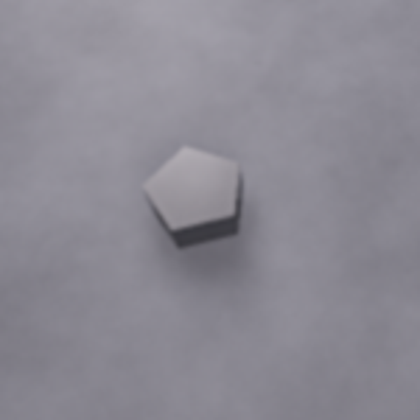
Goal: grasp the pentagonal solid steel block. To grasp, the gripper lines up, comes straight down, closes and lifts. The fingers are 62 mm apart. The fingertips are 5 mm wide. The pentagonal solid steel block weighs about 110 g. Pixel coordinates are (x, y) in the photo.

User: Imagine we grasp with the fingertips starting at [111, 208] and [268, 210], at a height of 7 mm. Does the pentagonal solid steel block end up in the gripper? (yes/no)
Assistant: yes
